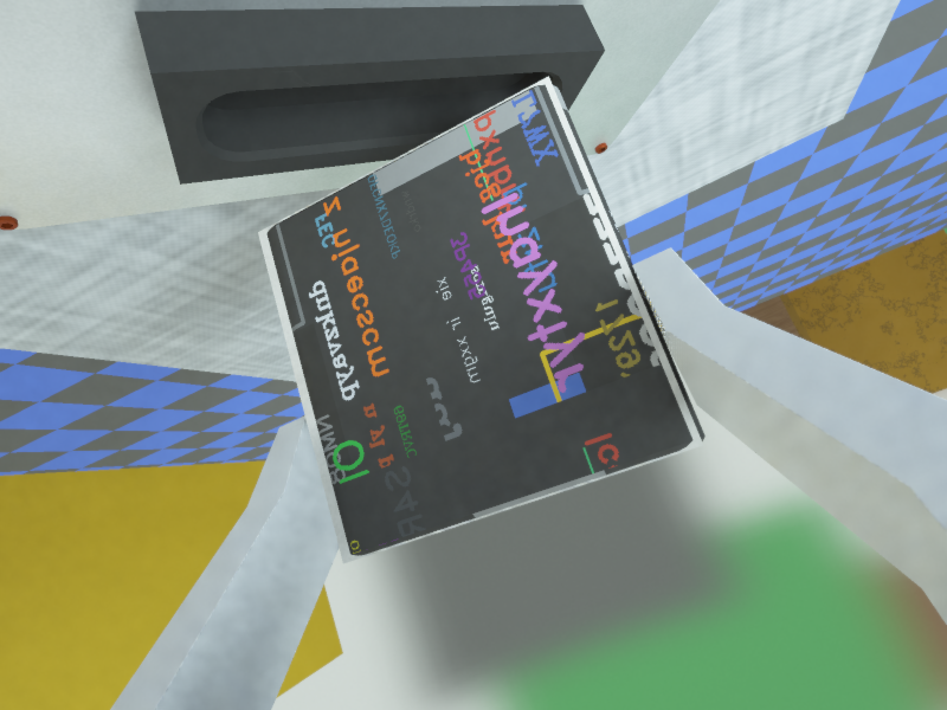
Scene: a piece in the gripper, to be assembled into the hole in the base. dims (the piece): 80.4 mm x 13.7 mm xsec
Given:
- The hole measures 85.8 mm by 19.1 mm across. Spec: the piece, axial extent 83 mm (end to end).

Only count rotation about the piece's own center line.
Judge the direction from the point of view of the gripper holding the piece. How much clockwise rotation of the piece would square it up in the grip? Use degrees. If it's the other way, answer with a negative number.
0
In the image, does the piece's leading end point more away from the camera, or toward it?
Away
